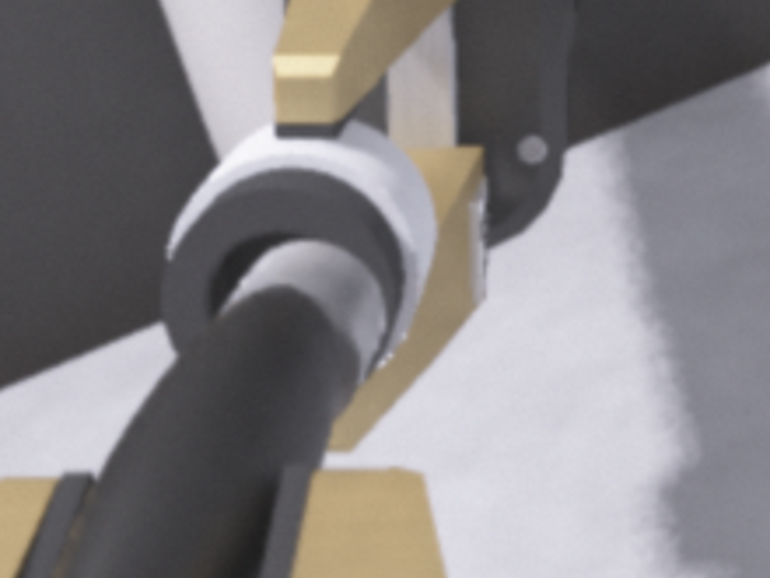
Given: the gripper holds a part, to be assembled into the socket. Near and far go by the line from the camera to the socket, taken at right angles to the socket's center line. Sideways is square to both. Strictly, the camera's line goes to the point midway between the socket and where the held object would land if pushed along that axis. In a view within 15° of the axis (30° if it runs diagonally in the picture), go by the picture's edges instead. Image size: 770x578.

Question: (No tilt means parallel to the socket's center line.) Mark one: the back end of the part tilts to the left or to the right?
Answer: left
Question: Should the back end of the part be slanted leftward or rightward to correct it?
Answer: It should be slanted rightward.
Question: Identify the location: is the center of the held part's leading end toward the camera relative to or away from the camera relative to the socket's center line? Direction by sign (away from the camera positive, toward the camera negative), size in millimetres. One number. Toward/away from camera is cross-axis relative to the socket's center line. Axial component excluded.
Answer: -11.6
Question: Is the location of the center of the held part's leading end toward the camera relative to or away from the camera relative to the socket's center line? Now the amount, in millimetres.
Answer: toward, 11.6 mm
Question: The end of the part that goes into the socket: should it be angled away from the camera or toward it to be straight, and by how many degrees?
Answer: Away from the camera, 4.8°
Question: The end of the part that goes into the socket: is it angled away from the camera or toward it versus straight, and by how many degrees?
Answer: Toward the camera, 4.8°
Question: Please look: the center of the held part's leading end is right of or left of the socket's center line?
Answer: right
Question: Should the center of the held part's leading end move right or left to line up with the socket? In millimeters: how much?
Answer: left, 3.1 mm
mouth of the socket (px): (278, 303)
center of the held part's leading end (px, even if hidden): (313, 309)
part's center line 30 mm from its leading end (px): (206, 495)
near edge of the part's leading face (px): (344, 251)
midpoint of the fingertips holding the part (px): (194, 507)
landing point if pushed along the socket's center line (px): (359, 217)
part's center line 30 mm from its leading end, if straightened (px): (234, 469)
